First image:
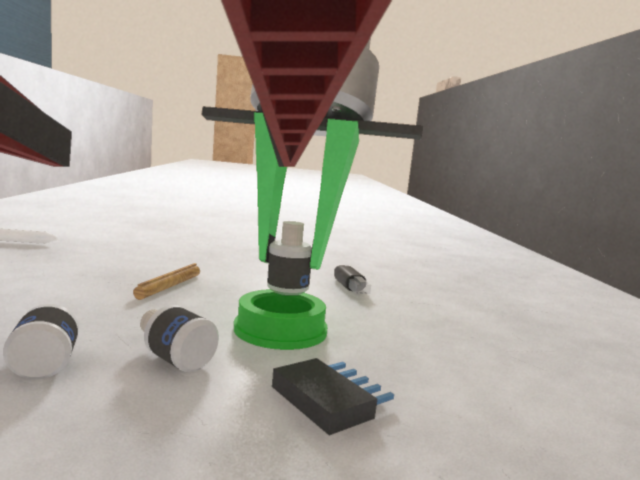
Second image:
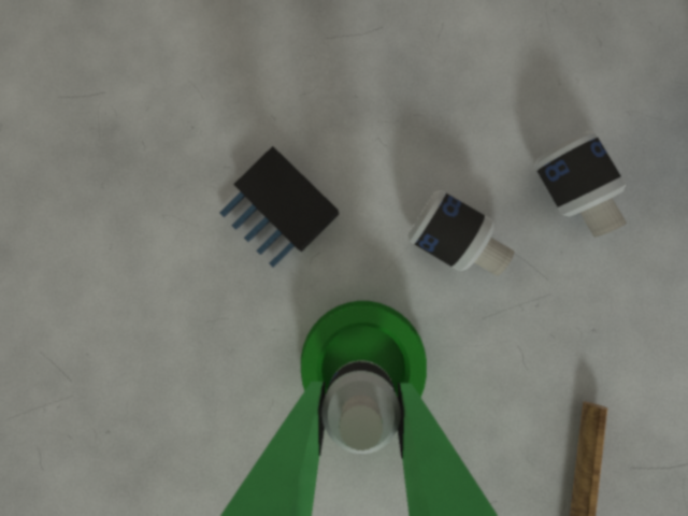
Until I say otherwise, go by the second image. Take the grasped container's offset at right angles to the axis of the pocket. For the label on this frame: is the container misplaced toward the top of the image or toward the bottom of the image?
Bottom
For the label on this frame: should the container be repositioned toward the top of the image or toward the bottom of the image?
Top
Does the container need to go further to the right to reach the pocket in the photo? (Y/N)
Y
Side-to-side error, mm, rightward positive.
-0.8 mm
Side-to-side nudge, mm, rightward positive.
0.8 mm
